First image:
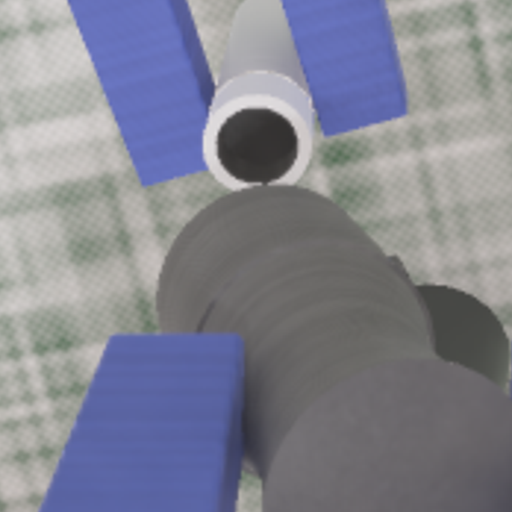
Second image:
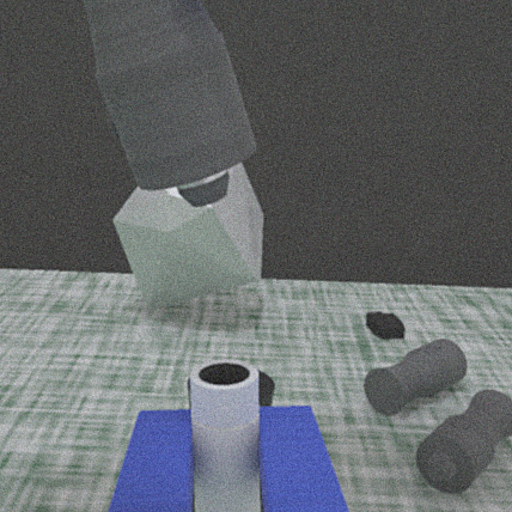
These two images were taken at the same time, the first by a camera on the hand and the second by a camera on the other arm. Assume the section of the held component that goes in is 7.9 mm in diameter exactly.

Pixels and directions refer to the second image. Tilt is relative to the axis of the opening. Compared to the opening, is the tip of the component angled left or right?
Right.
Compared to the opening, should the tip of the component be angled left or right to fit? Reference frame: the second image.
Left.
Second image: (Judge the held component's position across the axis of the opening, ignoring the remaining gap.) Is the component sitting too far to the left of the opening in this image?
Yes
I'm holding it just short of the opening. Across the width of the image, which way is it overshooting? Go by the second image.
To the left.
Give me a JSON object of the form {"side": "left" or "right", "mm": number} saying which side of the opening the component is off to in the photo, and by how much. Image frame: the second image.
{"side": "left", "mm": 2}
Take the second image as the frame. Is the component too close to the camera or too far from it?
Too far
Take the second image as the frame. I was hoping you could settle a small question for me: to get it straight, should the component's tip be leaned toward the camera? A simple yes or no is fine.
Yes
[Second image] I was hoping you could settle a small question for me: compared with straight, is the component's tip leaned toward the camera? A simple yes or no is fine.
No
